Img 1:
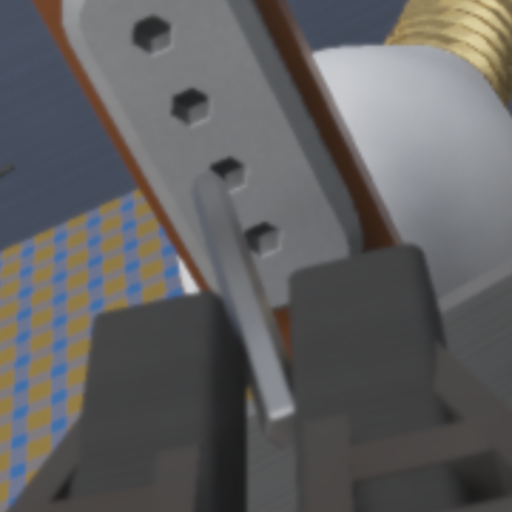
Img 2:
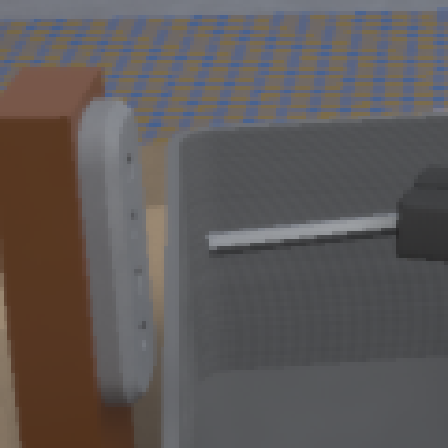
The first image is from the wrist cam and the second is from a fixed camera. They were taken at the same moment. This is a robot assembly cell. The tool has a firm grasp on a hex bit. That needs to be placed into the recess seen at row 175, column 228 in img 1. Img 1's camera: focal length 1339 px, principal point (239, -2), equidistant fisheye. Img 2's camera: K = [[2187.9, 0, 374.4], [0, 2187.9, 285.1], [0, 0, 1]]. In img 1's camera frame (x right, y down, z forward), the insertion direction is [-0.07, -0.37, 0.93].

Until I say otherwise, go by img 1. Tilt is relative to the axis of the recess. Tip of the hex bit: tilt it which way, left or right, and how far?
5° to the right
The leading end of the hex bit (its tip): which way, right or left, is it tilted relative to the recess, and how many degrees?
Left, 5°
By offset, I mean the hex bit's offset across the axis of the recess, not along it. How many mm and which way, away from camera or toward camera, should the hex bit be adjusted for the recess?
5 mm away from the camera.
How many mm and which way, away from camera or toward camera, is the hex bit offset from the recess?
5 mm toward the camera.
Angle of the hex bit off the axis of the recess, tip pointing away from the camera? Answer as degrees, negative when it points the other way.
6
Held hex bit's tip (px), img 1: (207, 186)
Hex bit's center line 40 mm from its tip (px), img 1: (285, 421)
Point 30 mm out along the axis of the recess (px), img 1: (250, 355)
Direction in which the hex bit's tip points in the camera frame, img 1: [-0.15, -0.25, 0.96]
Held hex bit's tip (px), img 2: (208, 245)
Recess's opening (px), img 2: (138, 279)
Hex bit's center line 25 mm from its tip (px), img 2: (383, 225)
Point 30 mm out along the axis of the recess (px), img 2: (346, 280)
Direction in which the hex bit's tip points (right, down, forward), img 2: [-0.99, 0.11, 0.01]
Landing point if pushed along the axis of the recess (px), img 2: (135, 245)
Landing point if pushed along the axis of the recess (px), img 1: (202, 133)
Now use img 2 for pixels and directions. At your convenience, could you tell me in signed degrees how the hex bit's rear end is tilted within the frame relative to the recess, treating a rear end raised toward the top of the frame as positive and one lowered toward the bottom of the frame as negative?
+7°
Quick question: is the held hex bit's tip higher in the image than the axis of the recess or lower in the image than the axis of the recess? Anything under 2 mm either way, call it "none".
Higher
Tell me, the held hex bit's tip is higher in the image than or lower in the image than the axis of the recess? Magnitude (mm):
Higher, 5 mm
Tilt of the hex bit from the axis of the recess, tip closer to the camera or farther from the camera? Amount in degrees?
Closer, 5°
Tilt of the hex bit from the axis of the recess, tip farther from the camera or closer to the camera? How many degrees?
Closer, 5°
